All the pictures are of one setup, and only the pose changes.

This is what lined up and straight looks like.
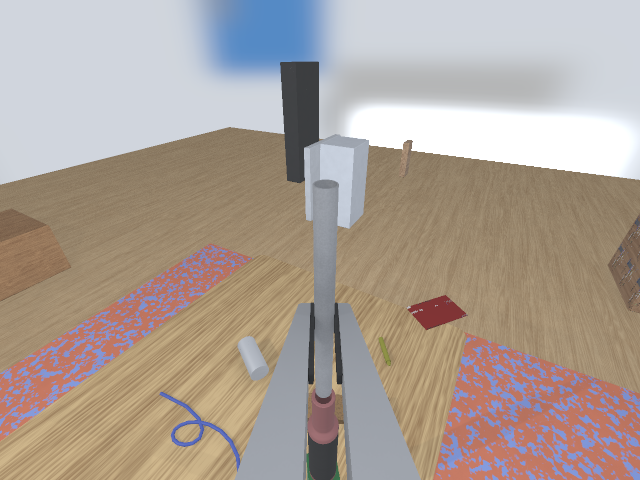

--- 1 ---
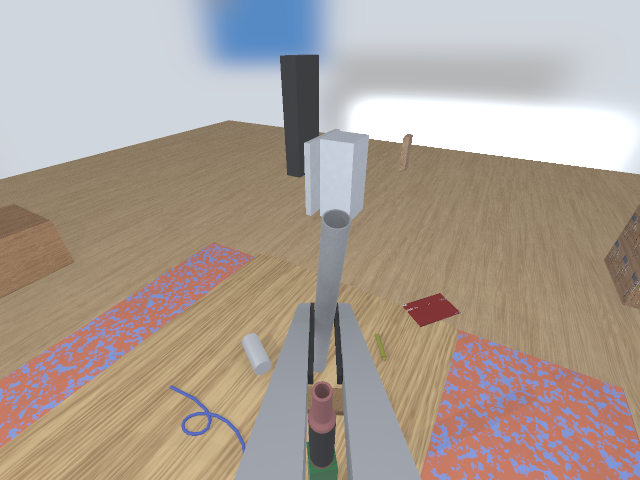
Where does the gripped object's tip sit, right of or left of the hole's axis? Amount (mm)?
left, 2.8 mm
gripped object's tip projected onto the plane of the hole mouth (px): [318, 387]
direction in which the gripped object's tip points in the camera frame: [-0.05, 0.67, 0.74]

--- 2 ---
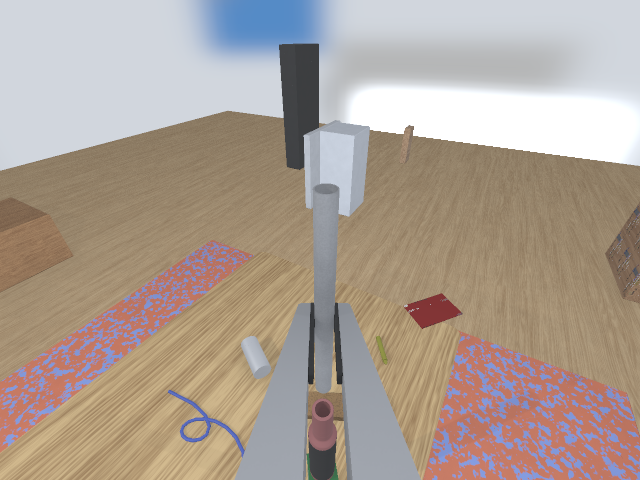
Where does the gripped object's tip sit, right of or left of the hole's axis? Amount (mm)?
right, 0.2 mm
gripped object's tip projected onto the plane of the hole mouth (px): [323, 408]
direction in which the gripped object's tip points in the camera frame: [0.00, 0.82, 0.57]

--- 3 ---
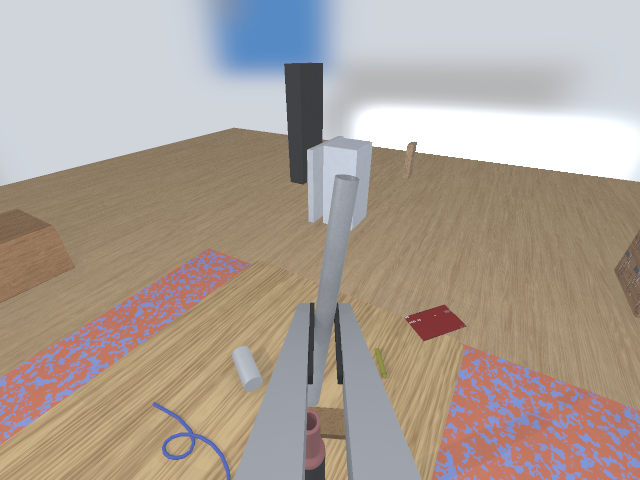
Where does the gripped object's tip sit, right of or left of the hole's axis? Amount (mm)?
right, 2.2 mm
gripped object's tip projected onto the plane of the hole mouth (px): [311, 413]
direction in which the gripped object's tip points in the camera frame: [-0.12, 0.90, 0.42]

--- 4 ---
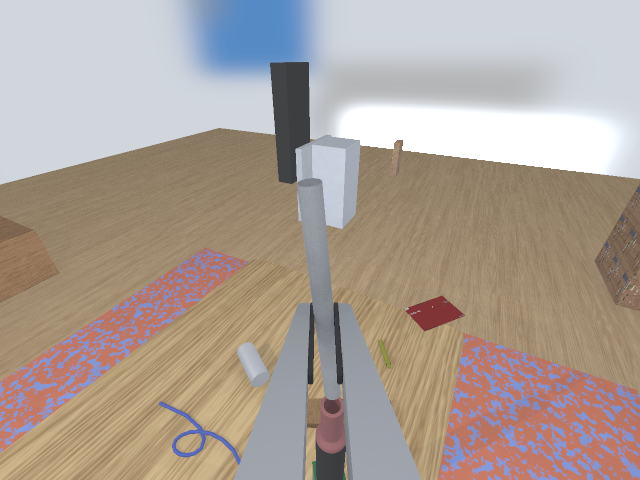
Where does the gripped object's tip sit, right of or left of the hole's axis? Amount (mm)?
left, 0.2 mm
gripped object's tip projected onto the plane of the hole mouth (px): [332, 402]
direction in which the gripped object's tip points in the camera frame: [0.09, 0.86, 0.50]

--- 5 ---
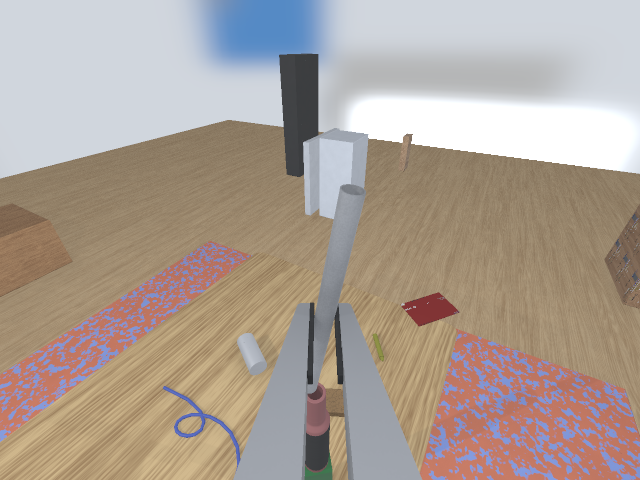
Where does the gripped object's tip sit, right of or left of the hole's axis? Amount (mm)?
left, 4.0 mm
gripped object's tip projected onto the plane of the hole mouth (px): [309, 403]
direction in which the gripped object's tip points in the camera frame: [-0.14, 0.82, 0.55]

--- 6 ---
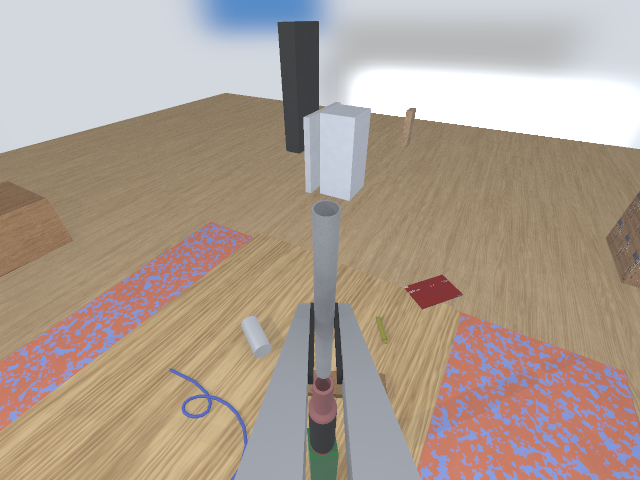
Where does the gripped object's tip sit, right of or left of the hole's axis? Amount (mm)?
right, 0.1 mm
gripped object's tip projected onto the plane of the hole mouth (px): [323, 381]
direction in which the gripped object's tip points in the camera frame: [0.00, 0.72, 0.69]
